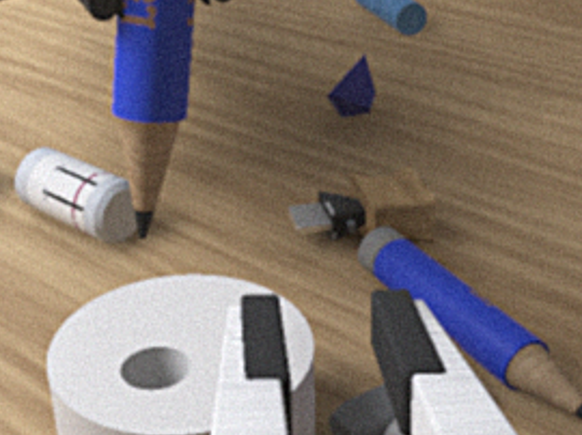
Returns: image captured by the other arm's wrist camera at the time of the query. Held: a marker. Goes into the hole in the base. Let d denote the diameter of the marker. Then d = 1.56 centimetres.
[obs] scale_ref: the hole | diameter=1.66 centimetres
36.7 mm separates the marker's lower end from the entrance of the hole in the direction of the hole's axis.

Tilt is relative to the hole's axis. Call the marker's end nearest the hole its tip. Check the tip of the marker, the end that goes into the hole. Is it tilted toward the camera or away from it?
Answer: Toward the camera
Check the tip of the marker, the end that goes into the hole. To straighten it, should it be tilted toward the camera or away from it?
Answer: Away from it
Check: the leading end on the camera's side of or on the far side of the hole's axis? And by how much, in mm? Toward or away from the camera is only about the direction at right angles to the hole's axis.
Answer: 3 mm to the camera's side
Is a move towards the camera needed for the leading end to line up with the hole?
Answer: no
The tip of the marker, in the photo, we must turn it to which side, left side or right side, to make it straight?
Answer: right
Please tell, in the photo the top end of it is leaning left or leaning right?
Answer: right
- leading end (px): (142, 237)
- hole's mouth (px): (155, 367)
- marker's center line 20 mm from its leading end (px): (147, 148)
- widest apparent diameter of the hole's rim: 71 px
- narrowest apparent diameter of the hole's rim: 43 px
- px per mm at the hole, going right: 4.3
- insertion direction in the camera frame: [0.05, 0.88, 0.47]
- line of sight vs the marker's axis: 69.7°
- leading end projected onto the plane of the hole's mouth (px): (156, 374)
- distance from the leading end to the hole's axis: 3 mm
